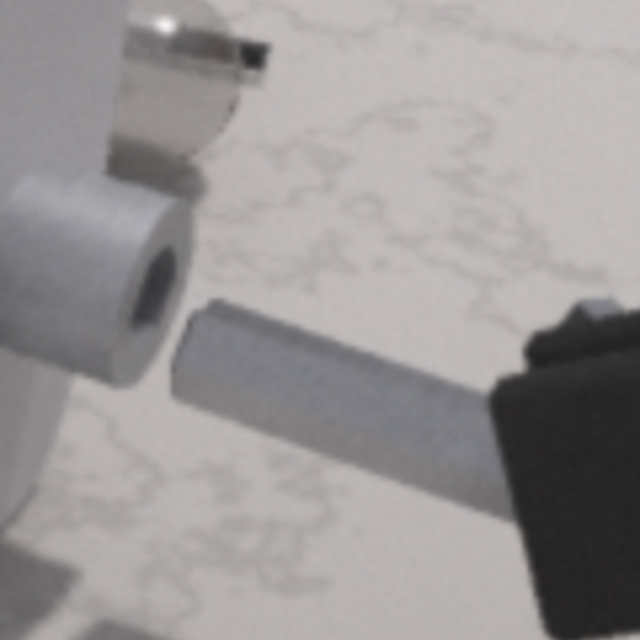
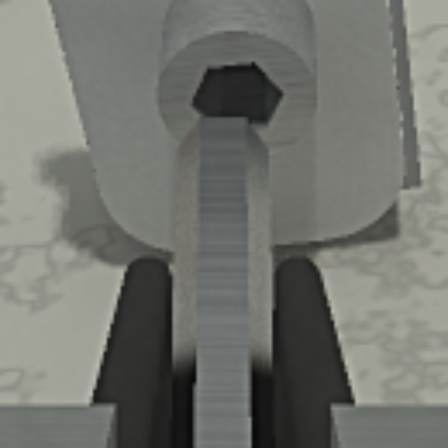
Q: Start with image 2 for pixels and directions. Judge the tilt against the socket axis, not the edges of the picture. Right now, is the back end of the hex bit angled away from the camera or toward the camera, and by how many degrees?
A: Away from the camera, 2 degrees

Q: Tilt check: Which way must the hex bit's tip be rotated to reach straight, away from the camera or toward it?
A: The tip must be rotated 2° away from the camera.

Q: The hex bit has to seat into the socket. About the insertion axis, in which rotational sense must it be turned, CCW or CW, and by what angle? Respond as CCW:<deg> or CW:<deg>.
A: CCW:9

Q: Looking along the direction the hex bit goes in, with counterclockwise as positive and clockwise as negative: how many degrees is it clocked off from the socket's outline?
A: -9°

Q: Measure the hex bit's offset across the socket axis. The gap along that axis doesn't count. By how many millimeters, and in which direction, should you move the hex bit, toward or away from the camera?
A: 2.5 mm toward the camera

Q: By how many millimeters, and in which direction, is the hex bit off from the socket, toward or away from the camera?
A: 2.5 mm away from the camera

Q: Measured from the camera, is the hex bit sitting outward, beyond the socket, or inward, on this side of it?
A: Outward

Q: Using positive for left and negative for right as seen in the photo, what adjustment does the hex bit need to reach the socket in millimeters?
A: -1.2 mm
